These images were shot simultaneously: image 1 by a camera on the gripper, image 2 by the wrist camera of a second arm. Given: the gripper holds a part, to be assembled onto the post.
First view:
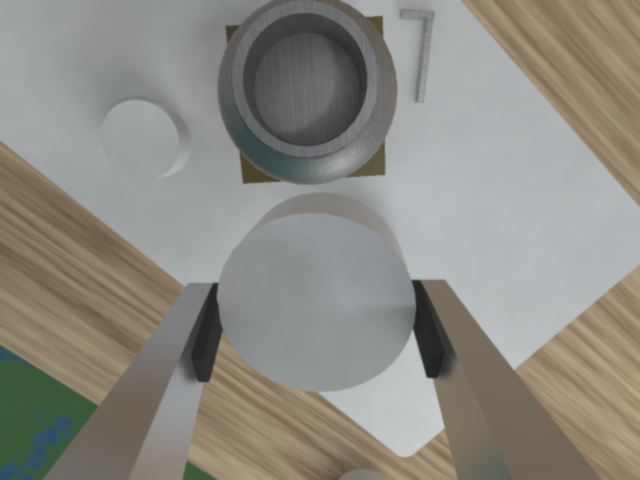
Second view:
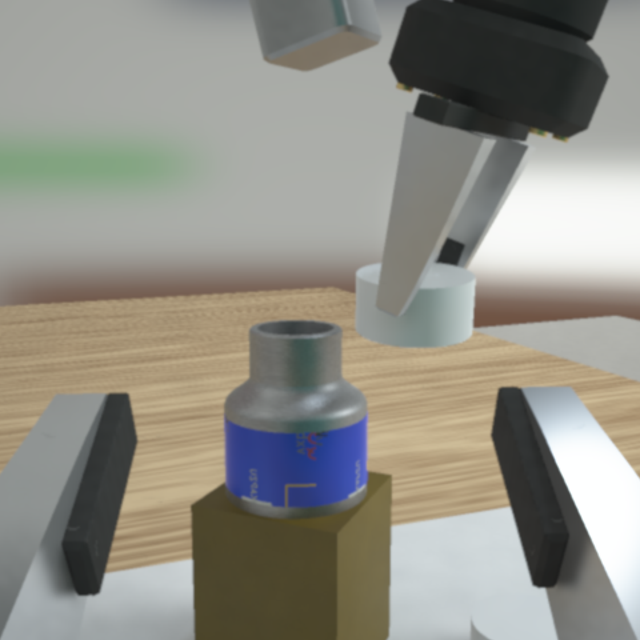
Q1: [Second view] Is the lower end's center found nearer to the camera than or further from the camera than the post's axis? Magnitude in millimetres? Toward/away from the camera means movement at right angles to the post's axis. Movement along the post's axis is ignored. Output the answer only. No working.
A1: 14.0 mm nearer

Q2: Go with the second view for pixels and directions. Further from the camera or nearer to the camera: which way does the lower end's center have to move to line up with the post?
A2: further

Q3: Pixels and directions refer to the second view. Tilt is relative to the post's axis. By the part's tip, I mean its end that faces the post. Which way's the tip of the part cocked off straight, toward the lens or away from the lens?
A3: Away

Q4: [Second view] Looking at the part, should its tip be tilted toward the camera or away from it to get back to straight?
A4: toward

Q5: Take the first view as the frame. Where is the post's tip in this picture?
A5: (305, 82)

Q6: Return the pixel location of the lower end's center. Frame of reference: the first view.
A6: (322, 271)

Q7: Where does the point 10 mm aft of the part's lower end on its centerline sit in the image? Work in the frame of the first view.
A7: (318, 289)

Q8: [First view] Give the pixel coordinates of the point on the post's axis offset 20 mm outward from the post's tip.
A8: (302, 65)

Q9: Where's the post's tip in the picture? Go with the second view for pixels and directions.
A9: (295, 327)

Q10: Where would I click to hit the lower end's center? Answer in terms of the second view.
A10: (413, 330)

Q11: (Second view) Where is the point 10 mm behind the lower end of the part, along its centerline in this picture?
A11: (414, 300)

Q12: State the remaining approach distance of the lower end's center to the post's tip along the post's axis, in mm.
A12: 2.2 mm

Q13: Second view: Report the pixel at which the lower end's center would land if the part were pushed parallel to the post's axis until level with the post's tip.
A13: (413, 336)

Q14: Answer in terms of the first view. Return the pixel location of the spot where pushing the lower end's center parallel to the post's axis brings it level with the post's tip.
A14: (322, 268)

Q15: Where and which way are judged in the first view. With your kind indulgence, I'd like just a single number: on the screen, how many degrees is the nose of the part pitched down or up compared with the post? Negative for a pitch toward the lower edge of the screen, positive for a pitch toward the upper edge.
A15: +3.1°

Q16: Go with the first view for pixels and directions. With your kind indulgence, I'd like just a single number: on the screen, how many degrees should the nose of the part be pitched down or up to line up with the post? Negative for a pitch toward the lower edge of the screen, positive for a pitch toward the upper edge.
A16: -3.1°
